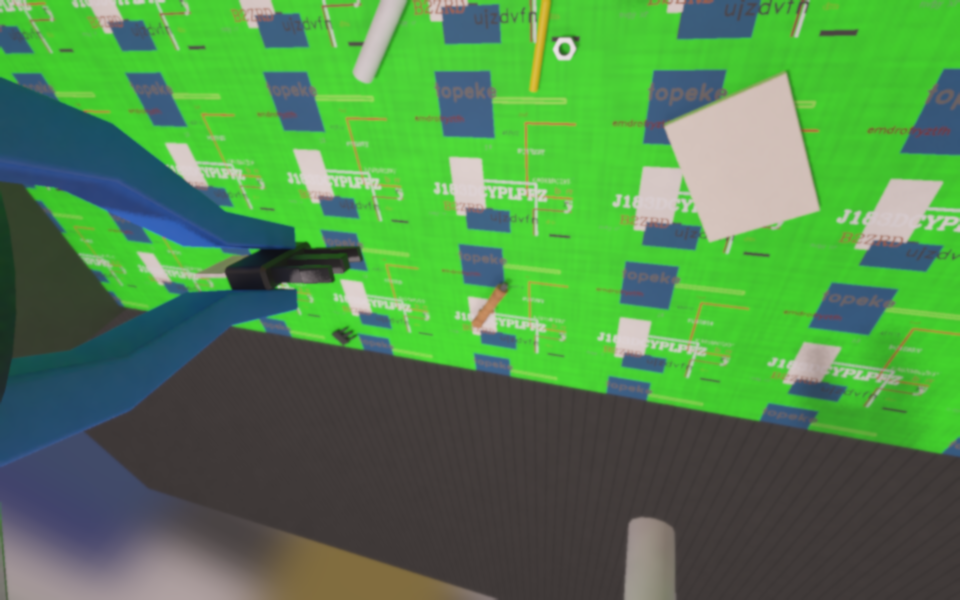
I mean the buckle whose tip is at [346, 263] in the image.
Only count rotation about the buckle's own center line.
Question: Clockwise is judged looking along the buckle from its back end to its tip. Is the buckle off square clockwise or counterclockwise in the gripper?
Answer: clockwise
